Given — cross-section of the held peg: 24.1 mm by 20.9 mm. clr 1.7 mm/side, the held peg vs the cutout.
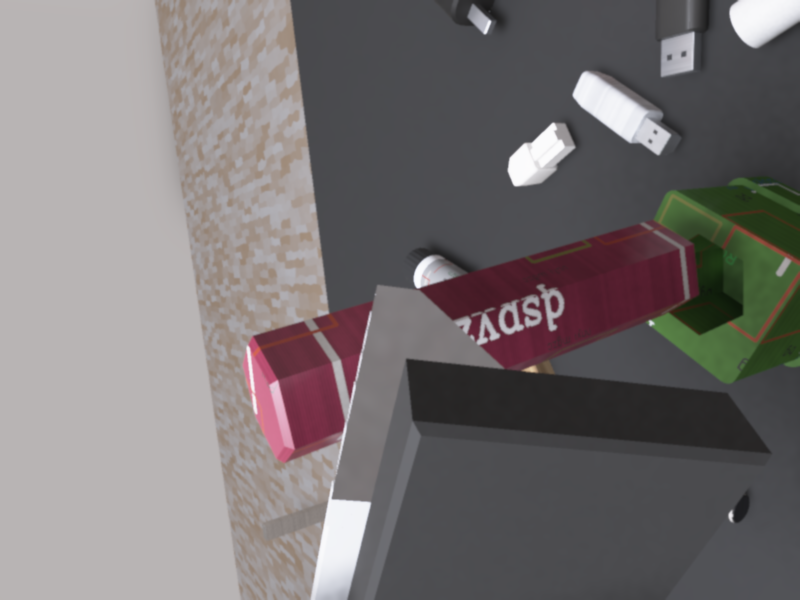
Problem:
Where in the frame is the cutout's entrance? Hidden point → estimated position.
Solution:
(698, 285)
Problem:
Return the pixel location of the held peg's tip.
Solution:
(662, 266)
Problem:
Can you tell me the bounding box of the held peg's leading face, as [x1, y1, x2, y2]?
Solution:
[630, 226, 696, 306]
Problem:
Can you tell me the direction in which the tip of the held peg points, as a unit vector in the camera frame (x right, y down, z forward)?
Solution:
[0.87, -0.26, 0.43]
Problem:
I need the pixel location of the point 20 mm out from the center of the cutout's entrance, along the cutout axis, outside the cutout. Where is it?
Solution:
(651, 295)
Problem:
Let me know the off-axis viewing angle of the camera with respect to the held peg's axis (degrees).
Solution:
42
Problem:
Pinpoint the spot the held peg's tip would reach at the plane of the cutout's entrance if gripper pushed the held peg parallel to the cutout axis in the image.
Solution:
(712, 257)
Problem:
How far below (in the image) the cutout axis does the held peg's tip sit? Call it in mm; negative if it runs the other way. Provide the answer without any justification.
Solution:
-6.6
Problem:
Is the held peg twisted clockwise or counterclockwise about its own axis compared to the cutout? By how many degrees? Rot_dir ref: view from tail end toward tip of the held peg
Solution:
1° counterclockwise
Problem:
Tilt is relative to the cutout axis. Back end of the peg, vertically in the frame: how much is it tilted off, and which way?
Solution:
6°, down
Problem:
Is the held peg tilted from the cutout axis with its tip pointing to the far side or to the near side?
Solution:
Near side
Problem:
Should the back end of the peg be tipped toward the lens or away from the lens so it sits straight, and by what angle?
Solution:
Toward the lens, 5°
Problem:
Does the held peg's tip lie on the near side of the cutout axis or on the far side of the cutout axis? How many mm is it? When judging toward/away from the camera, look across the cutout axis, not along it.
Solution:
5.5 mm to the near side
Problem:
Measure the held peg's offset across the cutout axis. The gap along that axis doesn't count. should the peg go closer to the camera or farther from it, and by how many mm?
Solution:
farther from the camera, 5.5 mm
